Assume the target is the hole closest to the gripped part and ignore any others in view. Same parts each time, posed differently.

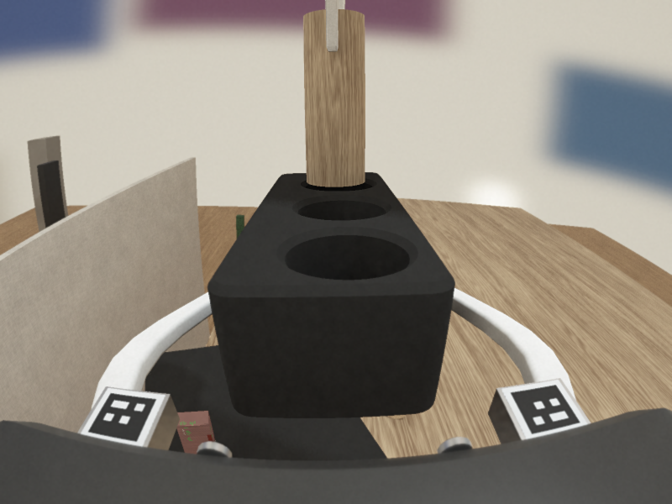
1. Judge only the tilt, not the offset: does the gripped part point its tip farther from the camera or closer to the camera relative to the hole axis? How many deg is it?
0 degrees
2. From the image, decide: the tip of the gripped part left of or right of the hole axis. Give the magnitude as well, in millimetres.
Left, 1 mm

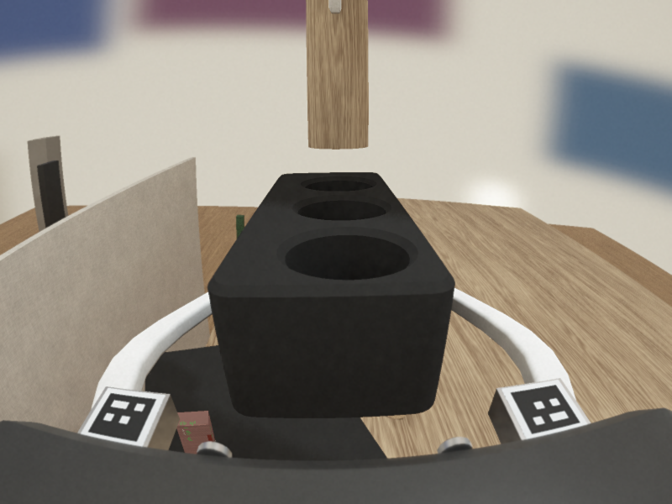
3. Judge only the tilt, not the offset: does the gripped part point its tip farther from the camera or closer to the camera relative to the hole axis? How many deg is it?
0 degrees
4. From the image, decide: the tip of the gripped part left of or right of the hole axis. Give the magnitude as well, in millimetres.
0 mm

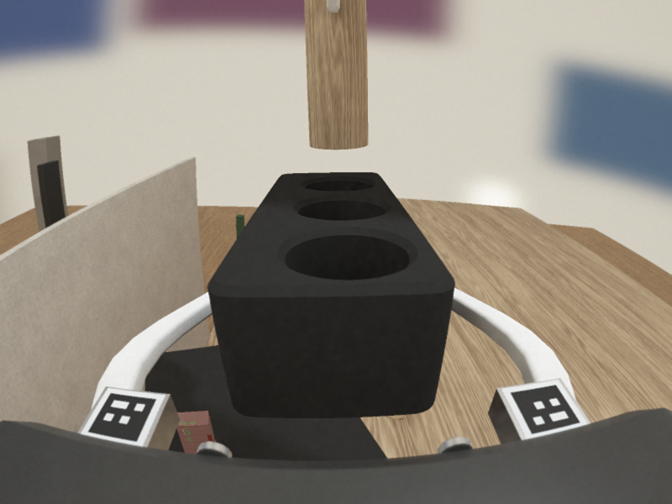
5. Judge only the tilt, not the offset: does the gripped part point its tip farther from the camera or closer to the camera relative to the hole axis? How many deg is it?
Farther, 4 degrees
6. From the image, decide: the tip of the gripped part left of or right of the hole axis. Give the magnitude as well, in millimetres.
0 mm

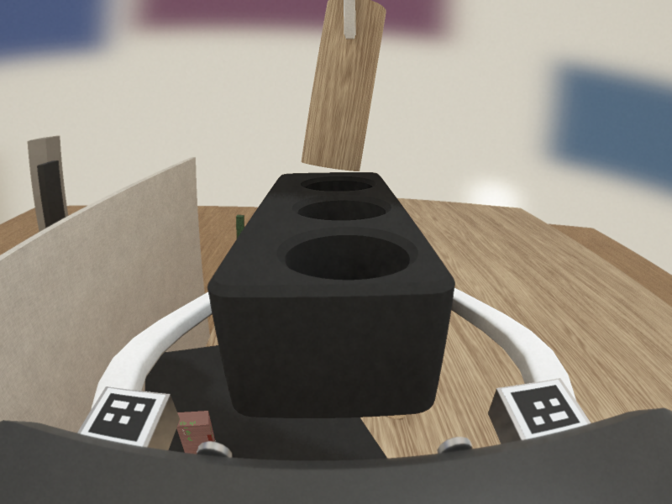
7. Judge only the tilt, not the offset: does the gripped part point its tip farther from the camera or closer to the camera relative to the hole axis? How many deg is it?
Closer, 5 degrees
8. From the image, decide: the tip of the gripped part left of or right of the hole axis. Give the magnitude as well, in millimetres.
Left, 4 mm
